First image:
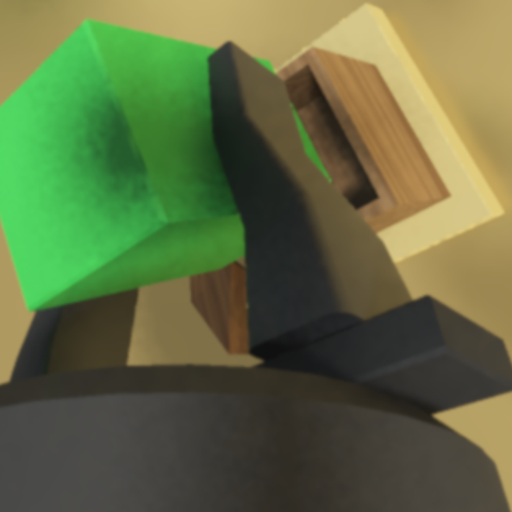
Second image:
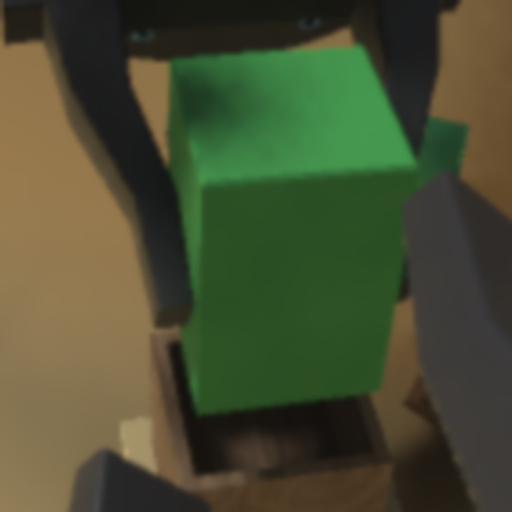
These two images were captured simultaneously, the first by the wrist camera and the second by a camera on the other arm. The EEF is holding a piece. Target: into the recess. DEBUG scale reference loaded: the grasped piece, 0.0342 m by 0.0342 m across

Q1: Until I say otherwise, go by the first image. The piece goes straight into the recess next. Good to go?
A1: Yes. It's lined up and straight, so guide it straight in.
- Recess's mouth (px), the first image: (282,165)
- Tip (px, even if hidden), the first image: (245,167)
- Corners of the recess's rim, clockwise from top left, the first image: (204,138), (308,63), (380,197), (258,262)
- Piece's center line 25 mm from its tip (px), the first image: (173,168)
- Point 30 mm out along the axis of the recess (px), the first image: (208,166)
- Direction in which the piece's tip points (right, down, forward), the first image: [0.64, 0.03, 0.77]
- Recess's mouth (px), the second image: (266,395)
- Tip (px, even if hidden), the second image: (271,337)
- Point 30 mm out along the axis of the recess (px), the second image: (274,289)
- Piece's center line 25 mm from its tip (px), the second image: (278,240)
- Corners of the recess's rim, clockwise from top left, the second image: (165,341), (331,322), (374,453), (193,477)
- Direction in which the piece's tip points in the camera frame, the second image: [-0.07, 0.65, 0.76]
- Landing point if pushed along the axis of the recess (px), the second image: (266,394)
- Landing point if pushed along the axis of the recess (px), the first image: (283,166)
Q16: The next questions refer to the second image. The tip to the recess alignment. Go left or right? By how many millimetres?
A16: 0 mm
